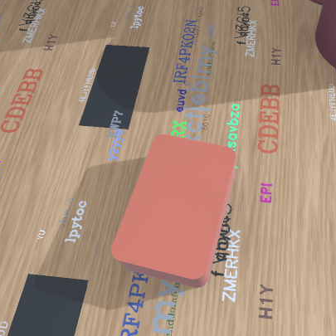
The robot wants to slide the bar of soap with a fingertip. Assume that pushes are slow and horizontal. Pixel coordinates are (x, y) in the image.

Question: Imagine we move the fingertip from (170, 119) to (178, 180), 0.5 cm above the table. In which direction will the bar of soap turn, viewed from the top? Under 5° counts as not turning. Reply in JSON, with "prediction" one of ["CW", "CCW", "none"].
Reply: {"prediction": "none"}
